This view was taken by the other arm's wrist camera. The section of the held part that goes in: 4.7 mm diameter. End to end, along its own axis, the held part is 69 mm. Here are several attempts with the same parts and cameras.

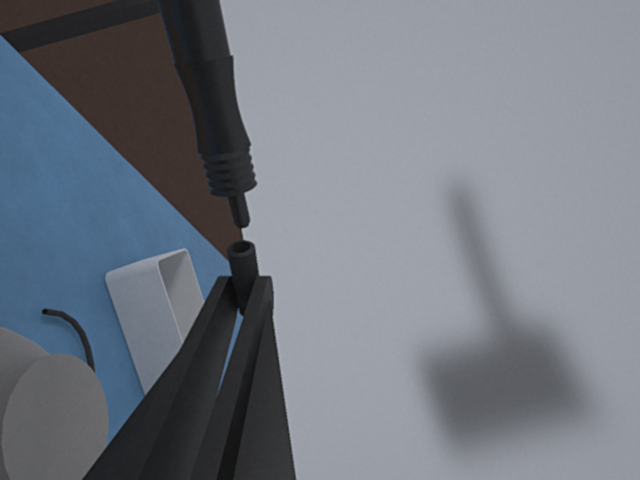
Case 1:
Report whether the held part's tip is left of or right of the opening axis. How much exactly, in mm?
right, 1.6 mm
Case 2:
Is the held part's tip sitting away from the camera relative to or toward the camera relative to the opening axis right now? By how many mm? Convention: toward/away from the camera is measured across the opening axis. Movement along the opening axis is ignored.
away, 2.5 mm
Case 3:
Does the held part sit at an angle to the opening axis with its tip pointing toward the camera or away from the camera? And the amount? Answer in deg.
toward, 5°
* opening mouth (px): [240, 247]
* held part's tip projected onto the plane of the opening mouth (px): [245, 241]

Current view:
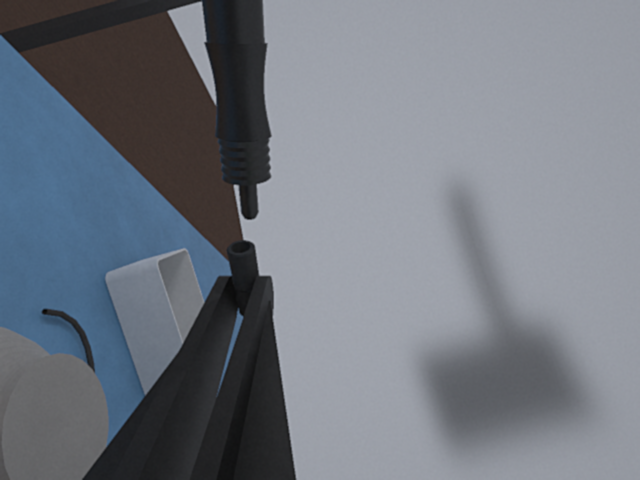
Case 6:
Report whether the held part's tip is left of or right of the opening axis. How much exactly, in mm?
right, 3.8 mm
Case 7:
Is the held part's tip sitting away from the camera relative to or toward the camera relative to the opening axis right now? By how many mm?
away, 1.4 mm
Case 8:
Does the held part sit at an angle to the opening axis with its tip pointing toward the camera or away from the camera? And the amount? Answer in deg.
toward, 4°
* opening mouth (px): [240, 247]
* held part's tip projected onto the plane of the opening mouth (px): [254, 242]
